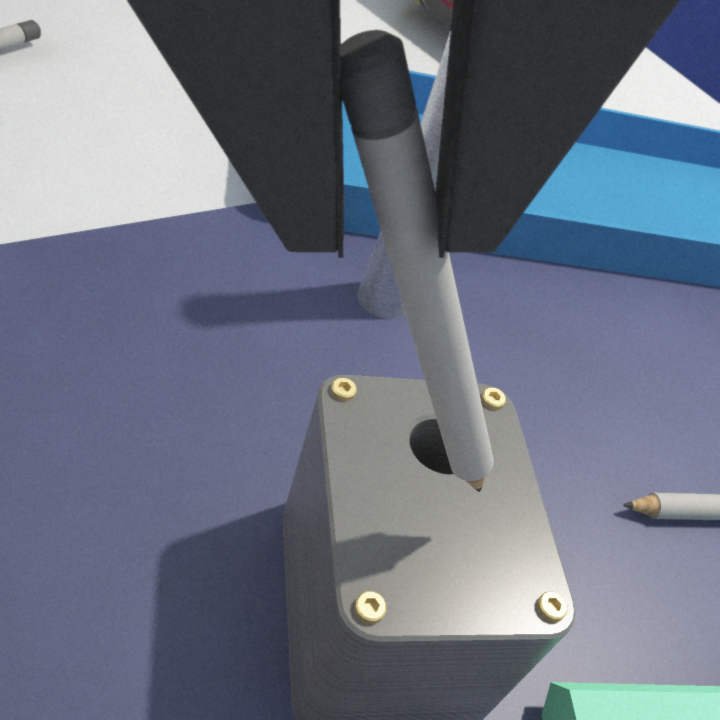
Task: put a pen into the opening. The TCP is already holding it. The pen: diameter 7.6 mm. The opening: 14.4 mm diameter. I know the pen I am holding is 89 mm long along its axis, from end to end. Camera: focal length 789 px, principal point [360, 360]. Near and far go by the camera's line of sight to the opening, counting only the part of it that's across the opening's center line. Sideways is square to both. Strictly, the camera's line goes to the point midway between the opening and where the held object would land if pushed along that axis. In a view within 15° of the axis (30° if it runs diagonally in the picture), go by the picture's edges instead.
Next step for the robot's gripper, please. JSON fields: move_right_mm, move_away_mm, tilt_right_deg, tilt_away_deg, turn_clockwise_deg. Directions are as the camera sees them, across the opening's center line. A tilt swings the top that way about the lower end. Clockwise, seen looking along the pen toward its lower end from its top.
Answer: {"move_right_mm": -10.4, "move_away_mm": 15.9, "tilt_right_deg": 22, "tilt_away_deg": 15, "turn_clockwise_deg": 0}
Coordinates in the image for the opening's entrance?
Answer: [443, 443]
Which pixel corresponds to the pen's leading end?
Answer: [478, 490]
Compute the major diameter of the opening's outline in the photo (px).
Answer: 68 px
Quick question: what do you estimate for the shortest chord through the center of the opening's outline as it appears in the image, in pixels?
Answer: 51 px
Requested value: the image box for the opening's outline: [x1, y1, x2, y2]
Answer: [410, 416, 475, 471]
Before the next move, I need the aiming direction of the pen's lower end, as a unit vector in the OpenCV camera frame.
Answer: [0.24, 0.63, 0.74]
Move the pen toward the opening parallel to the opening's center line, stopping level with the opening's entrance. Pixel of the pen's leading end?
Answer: [459, 522]
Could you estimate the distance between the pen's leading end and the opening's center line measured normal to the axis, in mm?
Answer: 19.0 mm
